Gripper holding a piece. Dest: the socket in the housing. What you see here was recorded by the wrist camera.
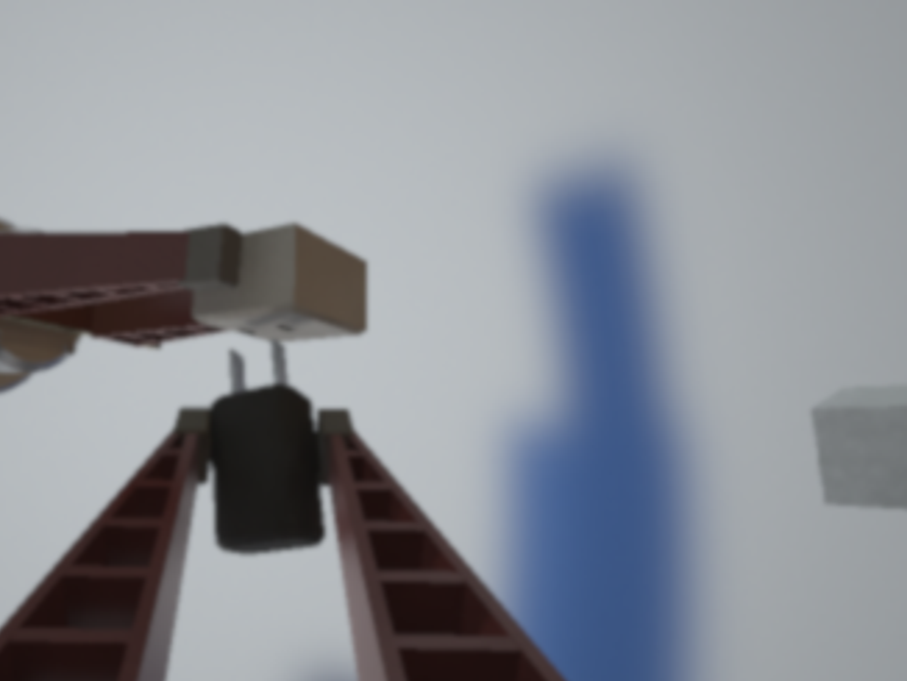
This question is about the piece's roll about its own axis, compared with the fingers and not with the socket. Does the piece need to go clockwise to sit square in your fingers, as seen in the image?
Yes

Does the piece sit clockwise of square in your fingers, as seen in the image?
No

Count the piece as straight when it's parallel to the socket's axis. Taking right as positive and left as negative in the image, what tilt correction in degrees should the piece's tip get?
5.5°

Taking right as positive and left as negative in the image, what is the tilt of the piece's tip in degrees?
-5.5°

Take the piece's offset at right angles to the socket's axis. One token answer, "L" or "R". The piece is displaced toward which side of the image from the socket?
L

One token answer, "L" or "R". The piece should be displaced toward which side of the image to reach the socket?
R

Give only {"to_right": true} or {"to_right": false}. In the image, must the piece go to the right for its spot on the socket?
{"to_right": true}

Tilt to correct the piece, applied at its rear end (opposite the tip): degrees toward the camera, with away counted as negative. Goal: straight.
-14.2°

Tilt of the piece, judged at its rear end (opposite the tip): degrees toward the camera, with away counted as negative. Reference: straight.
14.2°

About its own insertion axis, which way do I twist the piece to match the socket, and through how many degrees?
Counterclockwise, through 9.8 degrees.

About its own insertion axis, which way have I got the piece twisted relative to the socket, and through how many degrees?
Clockwise, through 9.8 degrees.

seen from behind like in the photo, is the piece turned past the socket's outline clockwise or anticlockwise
clockwise
